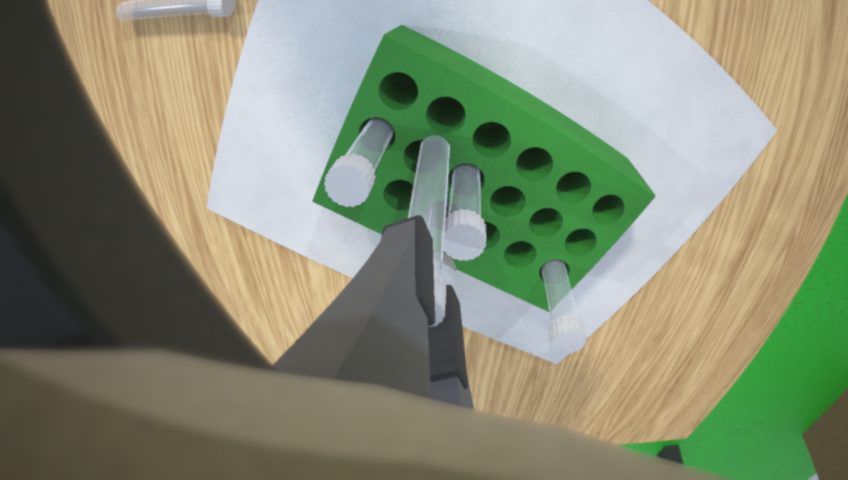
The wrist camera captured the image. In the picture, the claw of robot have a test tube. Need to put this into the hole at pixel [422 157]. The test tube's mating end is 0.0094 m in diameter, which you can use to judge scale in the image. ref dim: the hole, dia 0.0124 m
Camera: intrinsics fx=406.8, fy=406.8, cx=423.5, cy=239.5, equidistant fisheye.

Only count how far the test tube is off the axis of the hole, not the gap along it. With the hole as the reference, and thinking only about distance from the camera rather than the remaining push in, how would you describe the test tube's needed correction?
Further from the camera
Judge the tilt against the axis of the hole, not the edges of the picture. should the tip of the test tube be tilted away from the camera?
yes
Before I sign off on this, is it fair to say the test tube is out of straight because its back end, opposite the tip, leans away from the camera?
Yes
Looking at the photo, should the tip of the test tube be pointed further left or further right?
It should be pointed further right.
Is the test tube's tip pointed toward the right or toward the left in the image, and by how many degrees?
Toward the left, 3°
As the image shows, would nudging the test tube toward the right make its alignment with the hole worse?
Yes
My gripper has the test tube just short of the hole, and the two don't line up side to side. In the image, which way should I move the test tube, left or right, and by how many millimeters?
Left, 3.3 mm
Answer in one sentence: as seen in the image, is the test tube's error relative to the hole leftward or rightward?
Its error is rightward.
